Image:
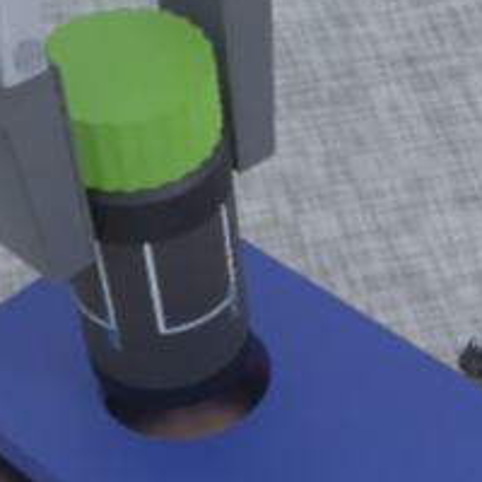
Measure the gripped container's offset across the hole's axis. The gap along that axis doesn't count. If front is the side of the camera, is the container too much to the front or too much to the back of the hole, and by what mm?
Too much to the back, 2.5 mm.

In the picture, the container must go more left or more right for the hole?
More right

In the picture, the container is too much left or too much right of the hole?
Too much left

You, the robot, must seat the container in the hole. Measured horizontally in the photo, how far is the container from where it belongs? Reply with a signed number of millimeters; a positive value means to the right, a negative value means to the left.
-1.6 mm

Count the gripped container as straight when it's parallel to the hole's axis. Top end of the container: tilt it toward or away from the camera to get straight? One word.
away
